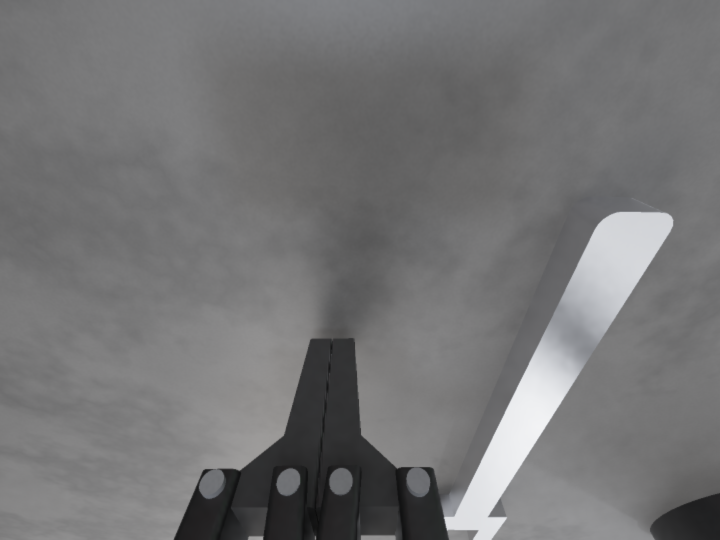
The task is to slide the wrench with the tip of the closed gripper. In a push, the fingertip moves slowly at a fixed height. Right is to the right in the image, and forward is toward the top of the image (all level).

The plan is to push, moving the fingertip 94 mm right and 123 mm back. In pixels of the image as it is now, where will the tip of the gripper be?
(514, 509)

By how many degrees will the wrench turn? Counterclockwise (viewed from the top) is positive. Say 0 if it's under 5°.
16

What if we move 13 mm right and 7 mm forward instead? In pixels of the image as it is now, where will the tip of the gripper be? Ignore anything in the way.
(372, 339)
